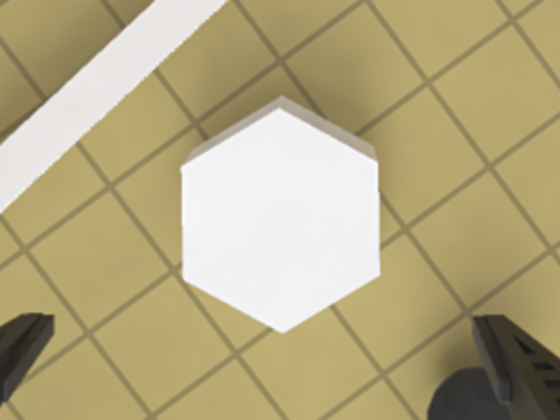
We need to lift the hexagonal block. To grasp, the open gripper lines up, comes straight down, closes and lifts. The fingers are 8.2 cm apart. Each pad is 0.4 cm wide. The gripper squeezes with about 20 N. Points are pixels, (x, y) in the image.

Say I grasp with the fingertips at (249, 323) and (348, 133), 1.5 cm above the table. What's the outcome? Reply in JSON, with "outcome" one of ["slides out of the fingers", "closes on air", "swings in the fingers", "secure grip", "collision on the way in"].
{"outcome": "secure grip"}
